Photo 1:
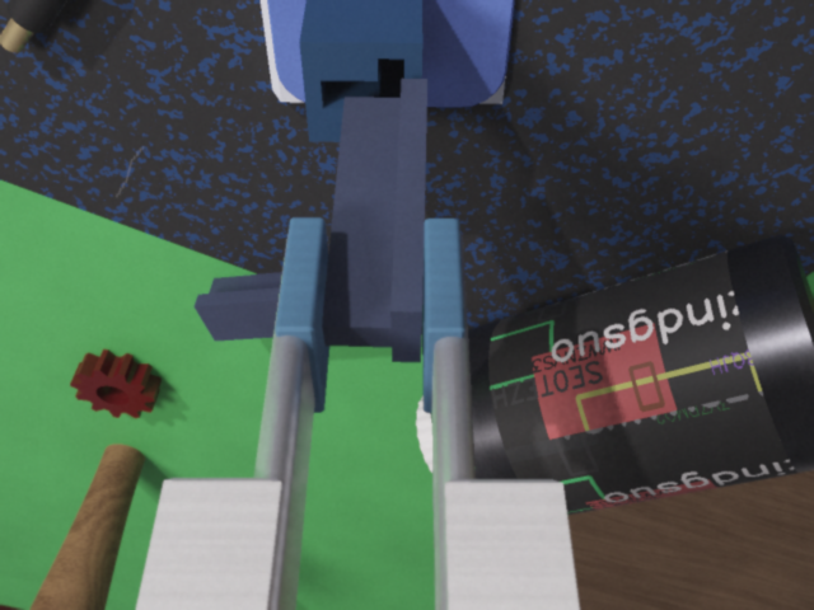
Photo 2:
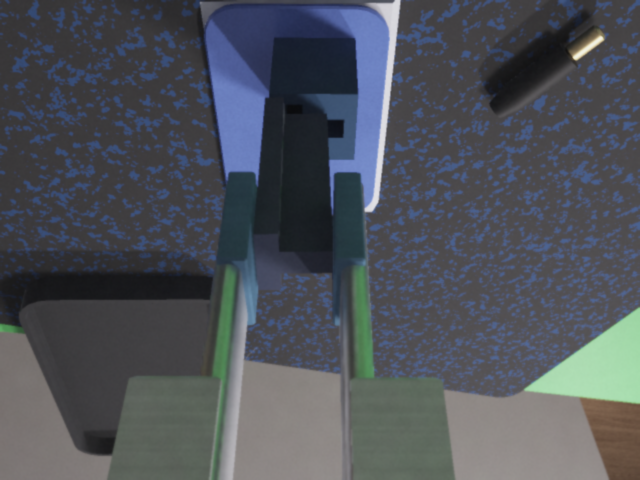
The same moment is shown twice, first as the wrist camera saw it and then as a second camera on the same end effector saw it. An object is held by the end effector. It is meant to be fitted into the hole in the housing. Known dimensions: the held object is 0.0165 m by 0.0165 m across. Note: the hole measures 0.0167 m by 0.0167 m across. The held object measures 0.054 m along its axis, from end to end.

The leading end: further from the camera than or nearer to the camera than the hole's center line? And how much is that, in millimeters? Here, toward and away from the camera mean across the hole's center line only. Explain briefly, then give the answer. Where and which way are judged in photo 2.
Photo 2: leading end at [296, 124], hole at [313, 128]
Photo 1: leading end at [386, 109], hole at [363, 95]
Let g be the gap along the axis, d the offset away from photo 2's camera, and s the offset to the right in photo 2
s ≈ -4.7 mm
In photo 2 it looks -1.1 mm out along the axis: 0.65 g + 0.76 d + 0.02 s = -1.1
In photo 1 it looks 2.5 mm out along the axis: 0.57 g - 0.82 d + 0.05 s = 2.5
Solving: g = 1.3 mm, d = -2.4 mm
So: Nearer, 2.4 mm

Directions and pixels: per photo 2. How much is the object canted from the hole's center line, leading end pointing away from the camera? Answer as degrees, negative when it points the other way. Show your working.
If it were straight, the object would be seen about 40° from end-on
It's seen about 32° from end-on
Its rear end leans 40 - 32 = 8° nearer to the camera, so its leading end points further from the camera
So: 8
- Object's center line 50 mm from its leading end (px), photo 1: [373, 317]
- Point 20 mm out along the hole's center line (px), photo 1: [358, 158]
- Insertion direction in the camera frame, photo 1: [0.01, -0.75, 0.66]
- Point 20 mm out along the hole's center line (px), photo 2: [312, 179]
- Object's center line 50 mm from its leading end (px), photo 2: [294, 249]
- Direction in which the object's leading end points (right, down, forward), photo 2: [-0.02, -0.68, 0.74]
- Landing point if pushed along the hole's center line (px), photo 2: [296, 121]
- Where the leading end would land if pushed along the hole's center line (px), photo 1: [386, 106]
